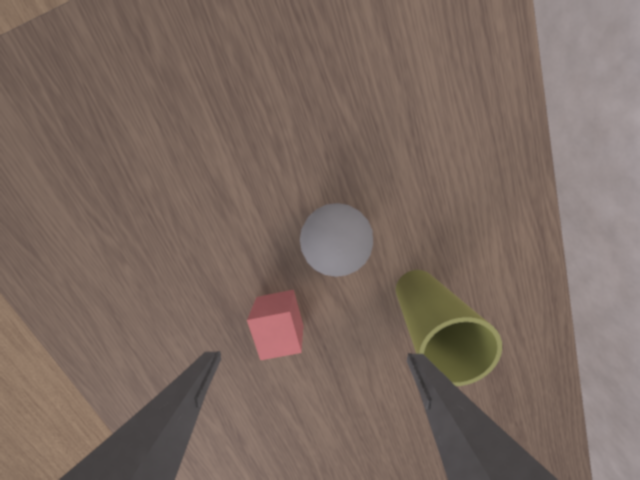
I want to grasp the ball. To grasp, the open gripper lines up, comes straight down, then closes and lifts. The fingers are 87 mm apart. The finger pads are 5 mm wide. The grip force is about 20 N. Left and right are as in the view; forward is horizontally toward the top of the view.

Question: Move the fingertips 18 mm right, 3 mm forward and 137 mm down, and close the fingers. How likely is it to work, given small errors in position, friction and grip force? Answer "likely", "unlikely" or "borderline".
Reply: likely
